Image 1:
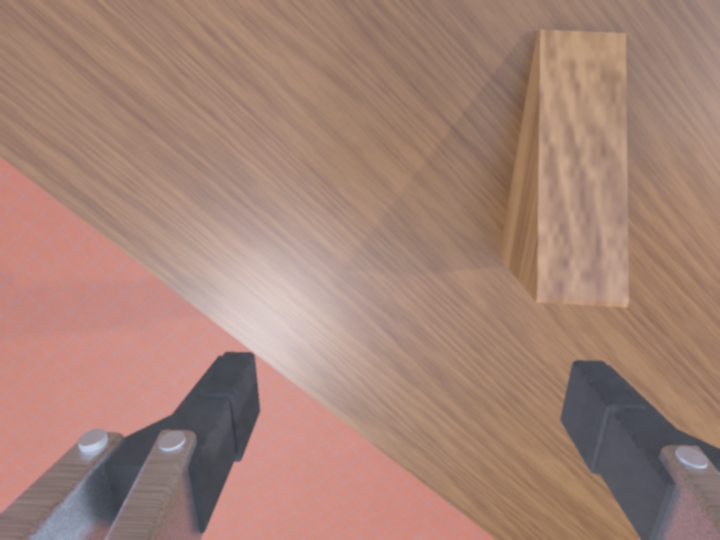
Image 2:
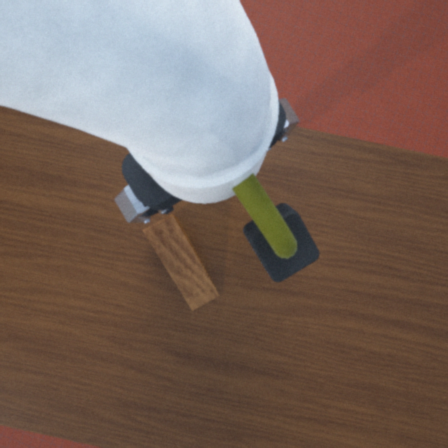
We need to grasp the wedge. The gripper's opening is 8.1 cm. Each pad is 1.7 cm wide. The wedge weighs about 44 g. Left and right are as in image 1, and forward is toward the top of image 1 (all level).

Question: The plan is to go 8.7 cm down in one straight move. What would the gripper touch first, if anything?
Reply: The wedge
